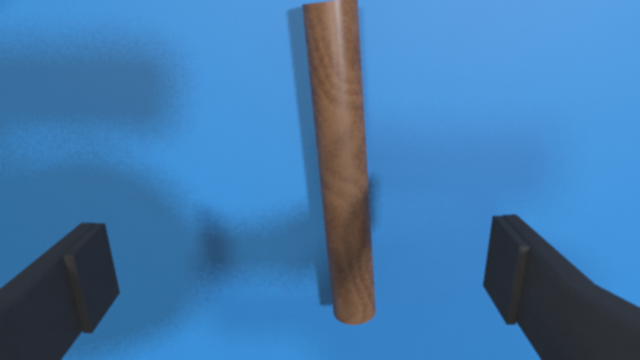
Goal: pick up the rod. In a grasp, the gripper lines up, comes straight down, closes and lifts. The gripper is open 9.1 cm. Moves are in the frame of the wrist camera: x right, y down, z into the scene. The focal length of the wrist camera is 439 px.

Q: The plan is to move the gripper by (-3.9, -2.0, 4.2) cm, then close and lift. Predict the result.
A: A finger hits the rod on the way in.
